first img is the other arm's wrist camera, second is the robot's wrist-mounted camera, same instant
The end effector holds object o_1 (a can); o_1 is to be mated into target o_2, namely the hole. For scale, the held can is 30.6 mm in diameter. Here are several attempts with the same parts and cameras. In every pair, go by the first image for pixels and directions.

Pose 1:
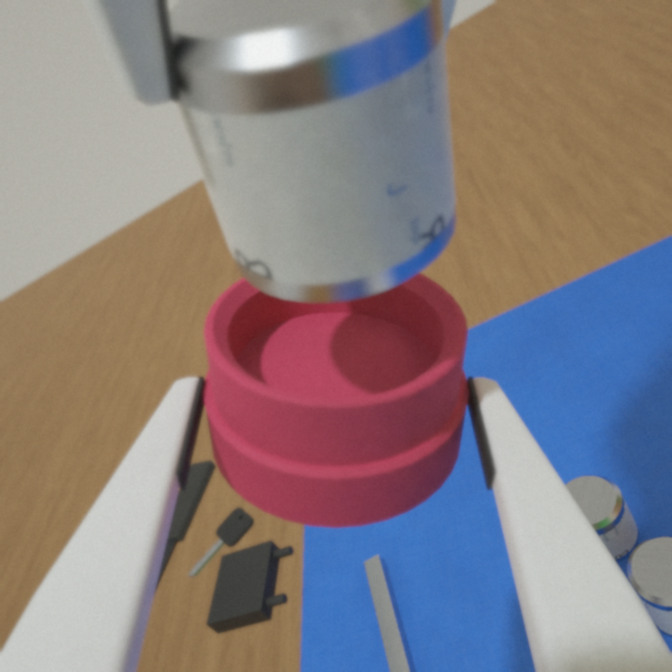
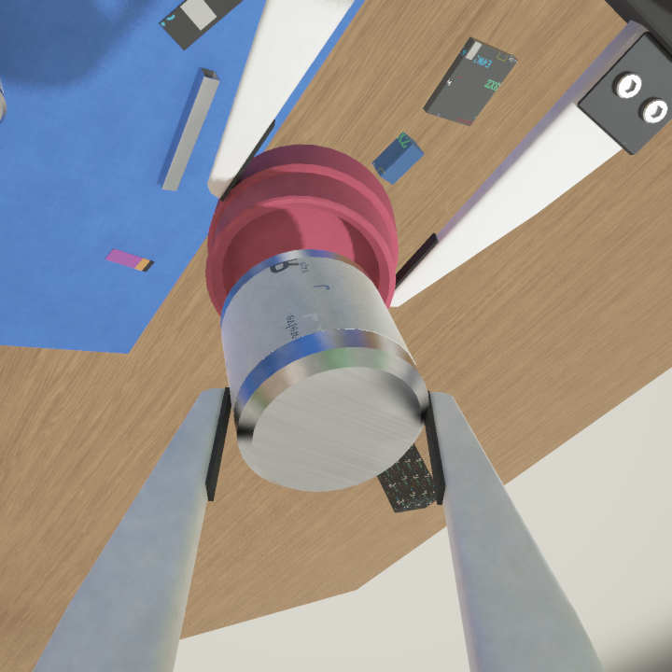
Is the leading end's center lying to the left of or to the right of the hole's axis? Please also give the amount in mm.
right, 1.3 mm
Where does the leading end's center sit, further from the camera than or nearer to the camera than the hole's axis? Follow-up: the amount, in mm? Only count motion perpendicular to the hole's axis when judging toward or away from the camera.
nearer, 2.6 mm
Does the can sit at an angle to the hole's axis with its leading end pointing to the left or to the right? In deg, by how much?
right, 11°
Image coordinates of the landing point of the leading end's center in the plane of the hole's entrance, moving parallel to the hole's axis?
[344, 326]

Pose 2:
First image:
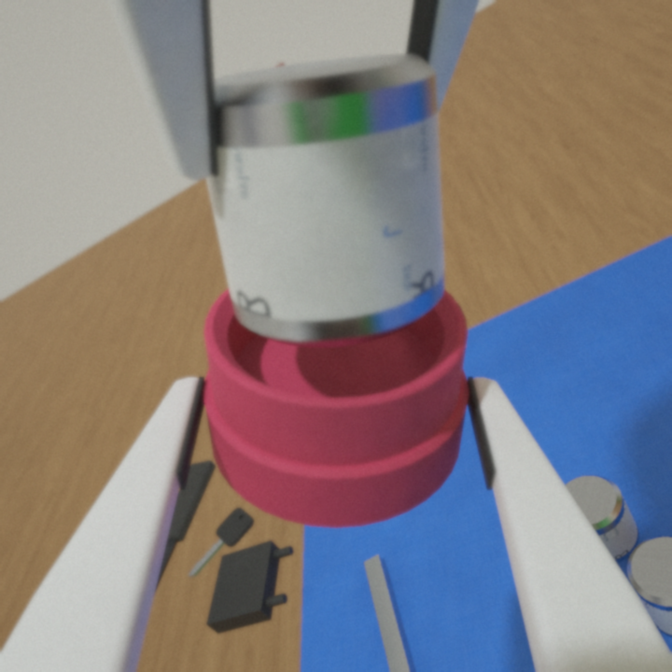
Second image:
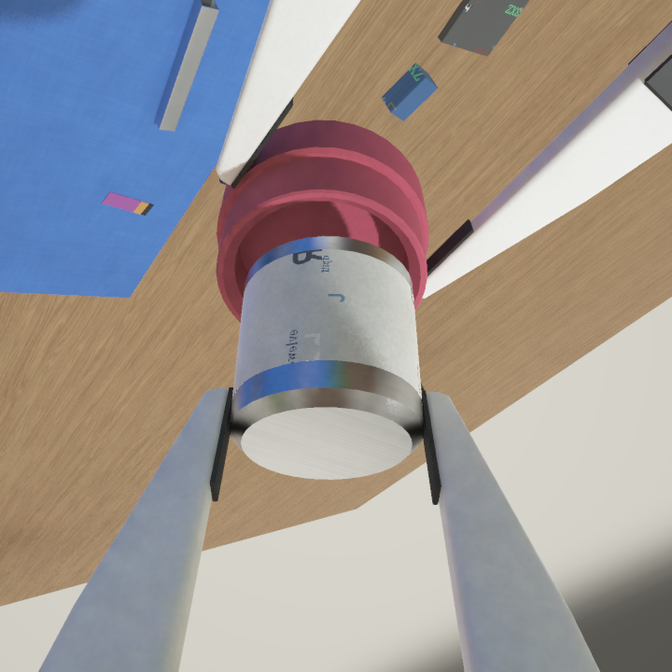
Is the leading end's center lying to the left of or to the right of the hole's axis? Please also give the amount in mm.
right, 0.6 mm
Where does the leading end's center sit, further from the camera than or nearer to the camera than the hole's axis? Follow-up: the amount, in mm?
nearer, 3.2 mm
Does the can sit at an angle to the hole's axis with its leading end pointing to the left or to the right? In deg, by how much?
right, 7°
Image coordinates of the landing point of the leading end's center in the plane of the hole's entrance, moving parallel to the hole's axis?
[339, 328]

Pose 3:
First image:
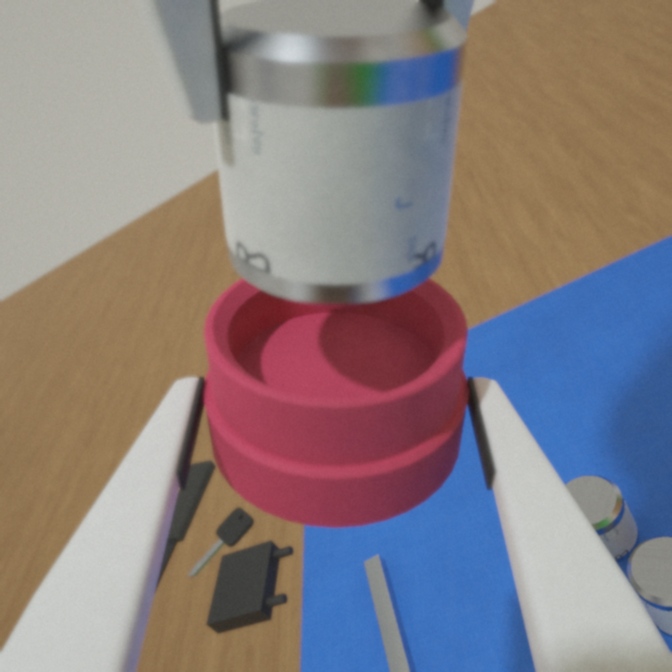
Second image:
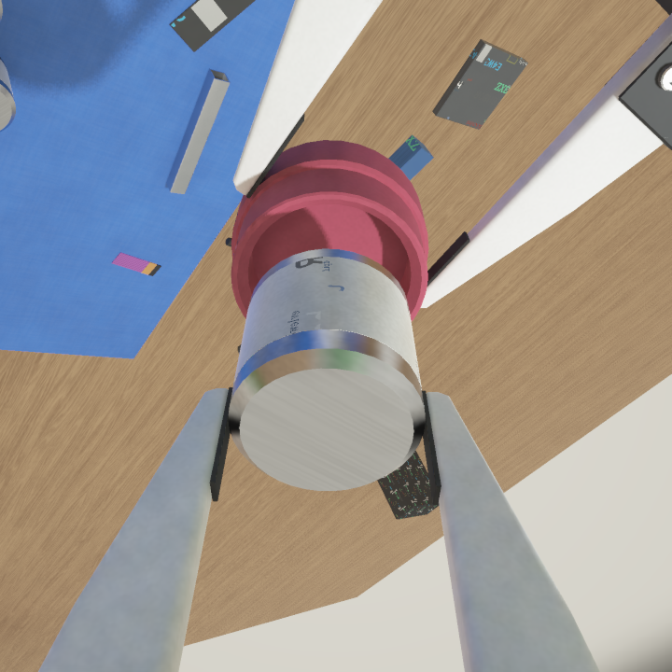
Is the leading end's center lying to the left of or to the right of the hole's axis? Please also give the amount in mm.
0.0 mm
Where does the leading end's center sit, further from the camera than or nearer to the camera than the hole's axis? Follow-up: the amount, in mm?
0.0 mm
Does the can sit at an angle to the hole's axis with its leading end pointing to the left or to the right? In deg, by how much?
0°
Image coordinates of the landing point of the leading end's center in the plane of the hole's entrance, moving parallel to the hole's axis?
[335, 317]

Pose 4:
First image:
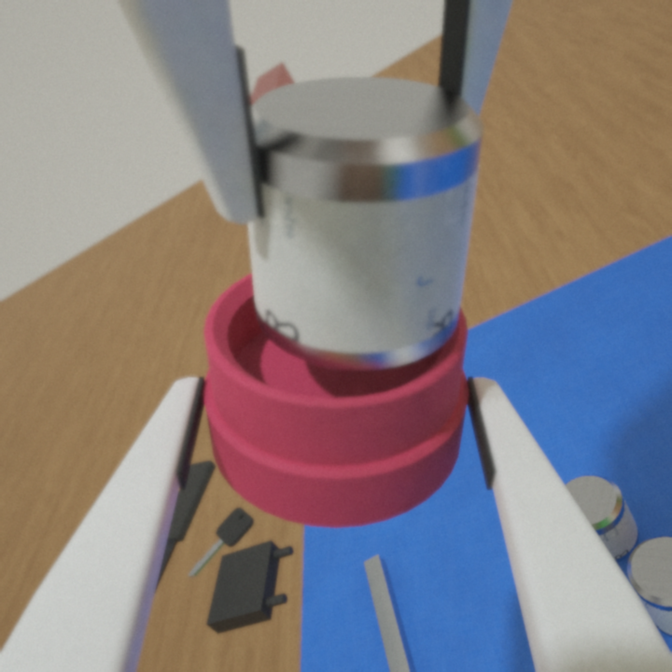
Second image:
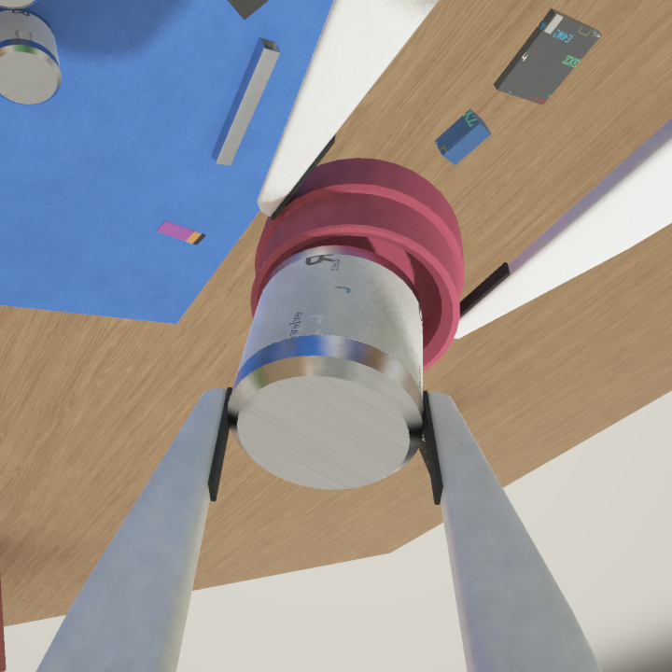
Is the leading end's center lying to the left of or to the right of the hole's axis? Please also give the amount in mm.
right, 3.2 mm
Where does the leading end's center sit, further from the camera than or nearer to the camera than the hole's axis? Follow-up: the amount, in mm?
nearer, 0.3 mm
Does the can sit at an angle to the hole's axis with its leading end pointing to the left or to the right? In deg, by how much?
0°
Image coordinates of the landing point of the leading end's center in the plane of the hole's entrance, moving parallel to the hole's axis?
[356, 318]

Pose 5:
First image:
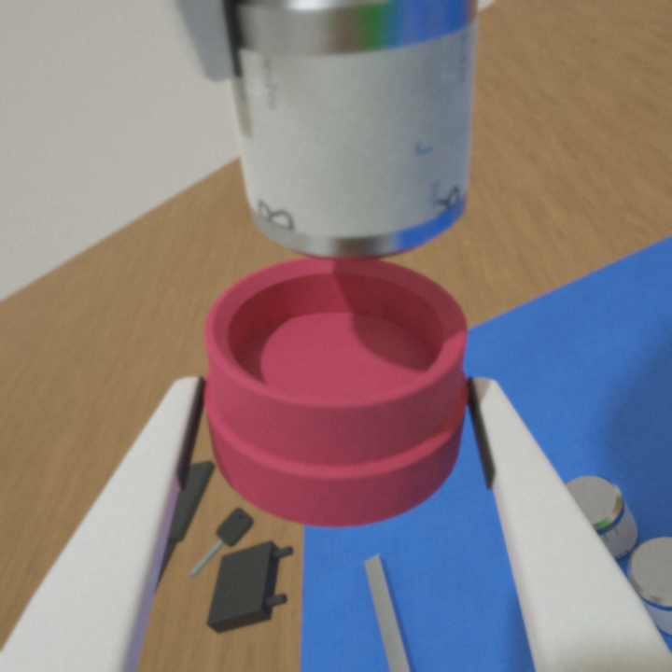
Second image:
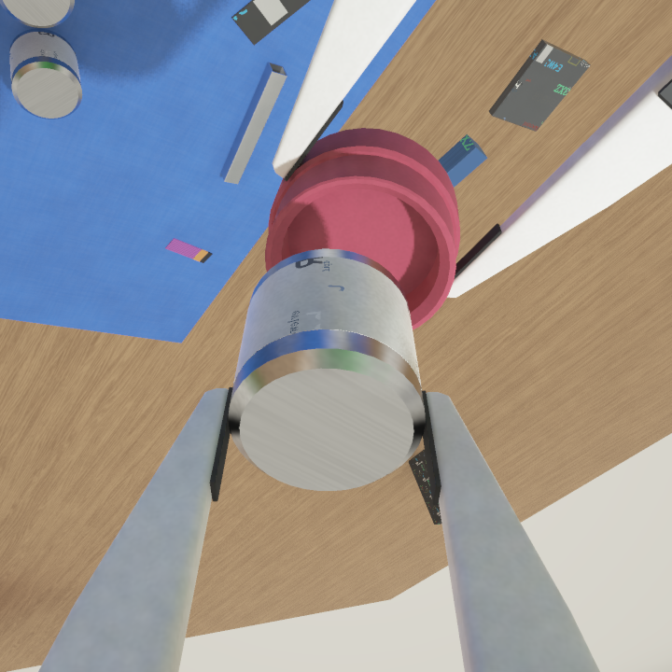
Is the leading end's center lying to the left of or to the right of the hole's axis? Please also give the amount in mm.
right, 3.2 mm
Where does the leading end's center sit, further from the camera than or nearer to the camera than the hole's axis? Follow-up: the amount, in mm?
further, 3.5 mm
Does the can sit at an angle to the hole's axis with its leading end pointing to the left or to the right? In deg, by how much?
right, 4°
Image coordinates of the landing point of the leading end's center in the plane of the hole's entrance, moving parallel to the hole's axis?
[356, 305]
